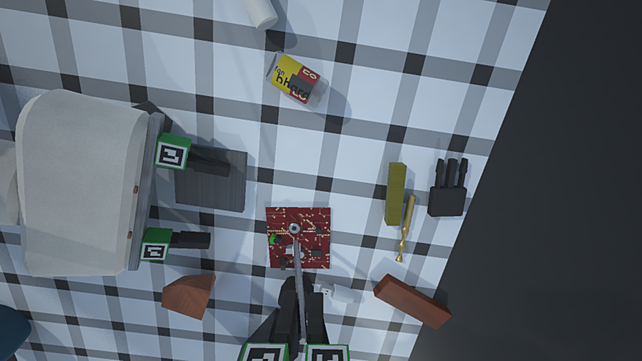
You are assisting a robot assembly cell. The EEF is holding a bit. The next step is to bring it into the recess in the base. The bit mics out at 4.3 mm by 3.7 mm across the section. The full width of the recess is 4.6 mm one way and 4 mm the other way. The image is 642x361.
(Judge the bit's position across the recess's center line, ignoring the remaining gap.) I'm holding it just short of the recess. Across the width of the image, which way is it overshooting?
To the right.

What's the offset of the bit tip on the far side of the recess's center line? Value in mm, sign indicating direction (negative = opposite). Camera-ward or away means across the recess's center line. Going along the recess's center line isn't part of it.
0.6

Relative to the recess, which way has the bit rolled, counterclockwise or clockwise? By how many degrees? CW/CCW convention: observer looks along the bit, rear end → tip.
Unclear from this view: probably between 33° clockwise and 18° counterclockwise. A closer look or another angle would help.

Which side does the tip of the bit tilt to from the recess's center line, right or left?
left

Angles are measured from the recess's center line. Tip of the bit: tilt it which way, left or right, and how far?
9° to the right
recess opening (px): (294, 228)
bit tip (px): (296, 242)
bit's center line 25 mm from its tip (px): (297, 264)
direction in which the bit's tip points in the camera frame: [-0.15, -0.32, 0.93]
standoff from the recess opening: 16.7 mm
